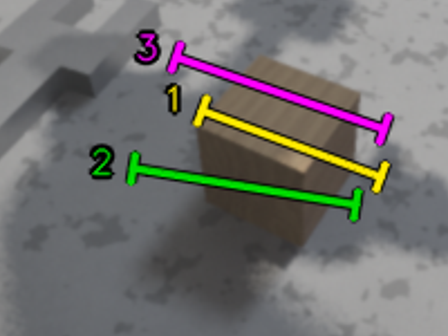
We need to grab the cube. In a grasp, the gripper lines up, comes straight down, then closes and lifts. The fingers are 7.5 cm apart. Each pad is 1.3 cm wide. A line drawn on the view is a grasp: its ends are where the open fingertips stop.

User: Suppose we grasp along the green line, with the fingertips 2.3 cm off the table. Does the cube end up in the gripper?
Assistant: No.
